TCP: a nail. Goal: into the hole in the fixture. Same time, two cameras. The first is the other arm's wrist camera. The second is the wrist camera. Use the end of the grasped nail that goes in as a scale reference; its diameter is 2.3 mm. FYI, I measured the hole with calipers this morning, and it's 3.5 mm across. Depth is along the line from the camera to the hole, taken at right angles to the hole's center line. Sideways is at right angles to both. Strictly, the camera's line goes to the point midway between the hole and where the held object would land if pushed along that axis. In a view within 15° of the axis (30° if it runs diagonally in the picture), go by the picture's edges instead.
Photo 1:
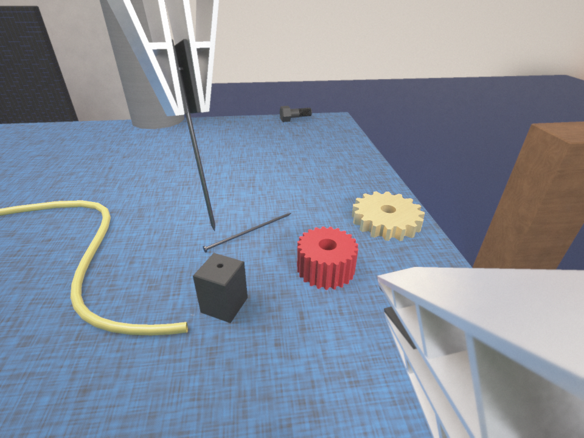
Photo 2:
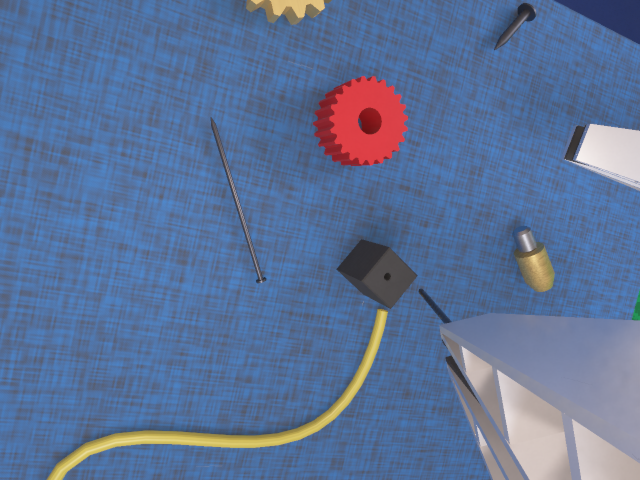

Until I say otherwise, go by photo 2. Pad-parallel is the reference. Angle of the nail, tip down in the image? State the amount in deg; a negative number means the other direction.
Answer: -1
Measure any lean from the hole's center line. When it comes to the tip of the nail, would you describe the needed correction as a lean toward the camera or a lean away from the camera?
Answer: Toward
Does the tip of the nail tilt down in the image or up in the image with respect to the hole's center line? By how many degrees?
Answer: up, 9°
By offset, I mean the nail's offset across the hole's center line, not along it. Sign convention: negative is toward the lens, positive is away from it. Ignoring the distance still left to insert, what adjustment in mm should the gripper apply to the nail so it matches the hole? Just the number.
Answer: -1.2
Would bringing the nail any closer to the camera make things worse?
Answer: No
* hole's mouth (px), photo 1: (220, 265)
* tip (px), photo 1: (214, 231)
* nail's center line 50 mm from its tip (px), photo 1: (192, 133)
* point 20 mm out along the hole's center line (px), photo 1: (215, 237)
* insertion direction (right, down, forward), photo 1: [-0.01, 0.82, 0.57]
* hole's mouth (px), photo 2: (387, 276)
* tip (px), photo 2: (419, 289)
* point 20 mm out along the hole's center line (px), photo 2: (410, 286)
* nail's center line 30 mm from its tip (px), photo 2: (439, 312)
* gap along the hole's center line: 25.1 mm
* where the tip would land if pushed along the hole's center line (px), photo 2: (390, 277)
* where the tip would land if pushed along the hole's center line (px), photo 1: (220, 266)
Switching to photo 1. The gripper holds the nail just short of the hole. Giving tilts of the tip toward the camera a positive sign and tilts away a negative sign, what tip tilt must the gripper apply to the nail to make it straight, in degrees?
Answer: -19°
